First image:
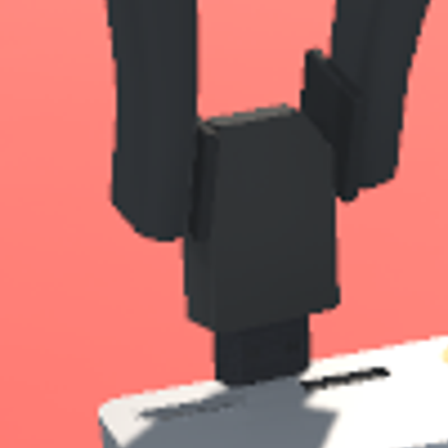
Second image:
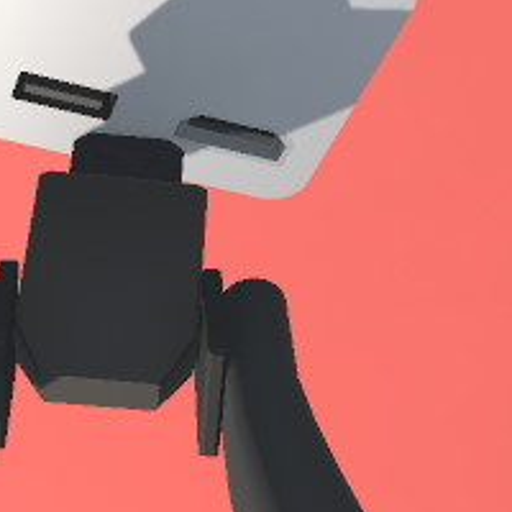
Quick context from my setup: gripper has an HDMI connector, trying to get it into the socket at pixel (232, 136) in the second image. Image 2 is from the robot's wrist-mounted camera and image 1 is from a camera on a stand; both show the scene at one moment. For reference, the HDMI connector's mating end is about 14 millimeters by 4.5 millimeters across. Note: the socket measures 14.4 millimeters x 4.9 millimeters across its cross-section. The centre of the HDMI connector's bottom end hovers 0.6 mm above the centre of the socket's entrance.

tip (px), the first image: [266, 376]
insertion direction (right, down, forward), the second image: [-0.03, -0.79, 0.62]
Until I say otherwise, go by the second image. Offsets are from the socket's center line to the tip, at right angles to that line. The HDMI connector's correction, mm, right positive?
13 mm
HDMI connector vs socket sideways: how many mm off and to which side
13 mm, left
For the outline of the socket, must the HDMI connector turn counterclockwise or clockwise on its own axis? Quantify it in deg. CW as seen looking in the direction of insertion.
clockwise, 15°
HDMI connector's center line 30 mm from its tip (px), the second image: [106, 336]
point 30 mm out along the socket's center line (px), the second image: [238, 328]
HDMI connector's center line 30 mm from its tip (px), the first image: [255, 169]
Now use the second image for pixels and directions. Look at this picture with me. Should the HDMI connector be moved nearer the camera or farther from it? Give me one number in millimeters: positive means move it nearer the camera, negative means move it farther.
+1 mm
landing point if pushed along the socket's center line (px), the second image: [129, 143]
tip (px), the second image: [129, 146]
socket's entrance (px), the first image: [193, 407]
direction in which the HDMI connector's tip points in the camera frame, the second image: [0.03, -0.77, 0.63]
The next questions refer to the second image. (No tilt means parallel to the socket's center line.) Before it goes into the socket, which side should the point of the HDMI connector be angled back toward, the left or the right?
It should be angled back toward the left.
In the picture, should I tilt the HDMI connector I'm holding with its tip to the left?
Yes
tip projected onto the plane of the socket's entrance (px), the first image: [267, 380]
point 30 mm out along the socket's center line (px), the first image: [166, 201]
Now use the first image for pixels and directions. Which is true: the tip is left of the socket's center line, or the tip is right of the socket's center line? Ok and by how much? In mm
right, 11 mm
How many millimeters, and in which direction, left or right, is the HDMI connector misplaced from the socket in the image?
11 mm, right
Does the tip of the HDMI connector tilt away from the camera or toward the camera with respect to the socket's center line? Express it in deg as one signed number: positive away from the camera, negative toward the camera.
-1
